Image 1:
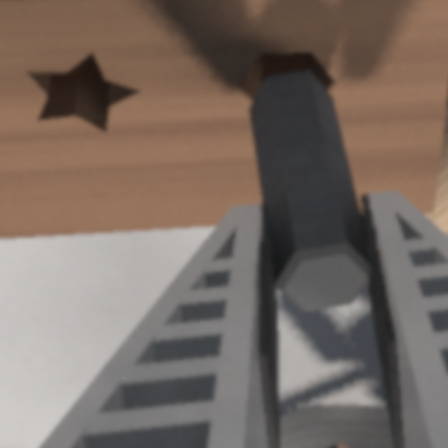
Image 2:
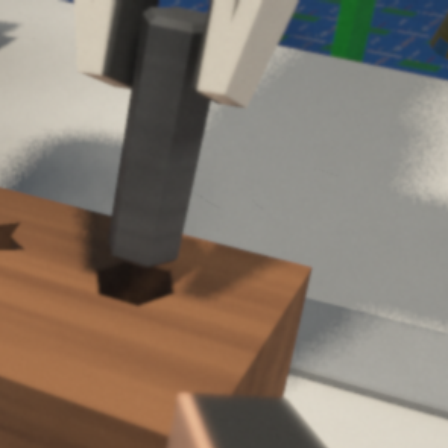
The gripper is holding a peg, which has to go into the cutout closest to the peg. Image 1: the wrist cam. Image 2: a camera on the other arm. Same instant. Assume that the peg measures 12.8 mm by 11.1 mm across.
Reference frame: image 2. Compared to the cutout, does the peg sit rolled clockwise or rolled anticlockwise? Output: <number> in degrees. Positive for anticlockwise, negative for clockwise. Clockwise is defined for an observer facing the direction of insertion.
4
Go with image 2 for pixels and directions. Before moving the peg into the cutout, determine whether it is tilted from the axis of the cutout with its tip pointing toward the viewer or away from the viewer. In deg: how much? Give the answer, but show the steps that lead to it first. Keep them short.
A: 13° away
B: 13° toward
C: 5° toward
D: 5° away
If it were straight, the peg would be seen about 60° from end-on
It's seen about 65° from end-on
Its rear end leans 65 - 60 = 5° away from the viewer, so its tip points toward the viewer
So: C
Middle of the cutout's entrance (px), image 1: [286, 84]
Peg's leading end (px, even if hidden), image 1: [290, 99]
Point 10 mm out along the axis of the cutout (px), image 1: [290, 131]
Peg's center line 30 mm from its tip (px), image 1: [317, 240]
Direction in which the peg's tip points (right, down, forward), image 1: [-0.18, -0.57, 0.80]
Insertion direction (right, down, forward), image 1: [-0.11, -0.67, 0.73]
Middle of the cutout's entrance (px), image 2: [134, 281]
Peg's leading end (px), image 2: [141, 253]
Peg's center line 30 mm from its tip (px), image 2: [174, 70]
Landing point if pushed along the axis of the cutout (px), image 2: [139, 277]
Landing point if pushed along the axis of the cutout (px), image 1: [288, 77]
